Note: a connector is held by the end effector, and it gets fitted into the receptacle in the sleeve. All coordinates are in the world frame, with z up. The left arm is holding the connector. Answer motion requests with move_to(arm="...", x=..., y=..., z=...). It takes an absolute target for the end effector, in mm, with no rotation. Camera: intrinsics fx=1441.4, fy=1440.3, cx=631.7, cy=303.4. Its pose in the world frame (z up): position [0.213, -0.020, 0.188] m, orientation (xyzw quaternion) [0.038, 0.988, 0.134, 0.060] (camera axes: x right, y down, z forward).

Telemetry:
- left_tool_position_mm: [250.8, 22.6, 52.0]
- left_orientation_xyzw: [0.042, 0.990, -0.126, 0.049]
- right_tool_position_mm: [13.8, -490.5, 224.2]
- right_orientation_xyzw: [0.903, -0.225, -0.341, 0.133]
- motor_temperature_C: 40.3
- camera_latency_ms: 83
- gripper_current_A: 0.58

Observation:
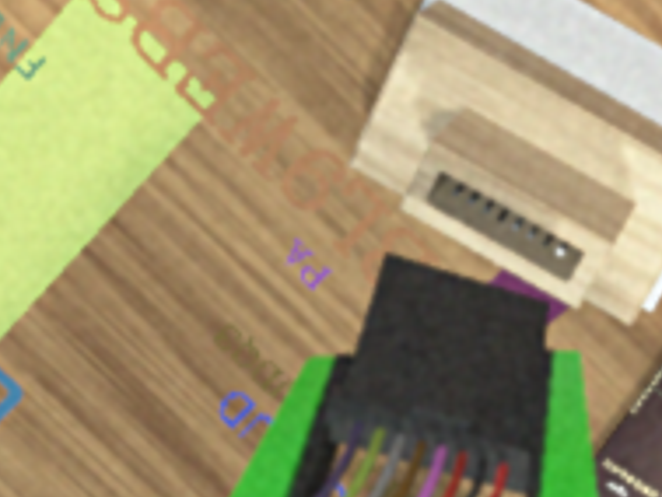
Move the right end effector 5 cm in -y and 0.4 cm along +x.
move_to(arm="right", x=17.8, y=-540.5, z=224.2)
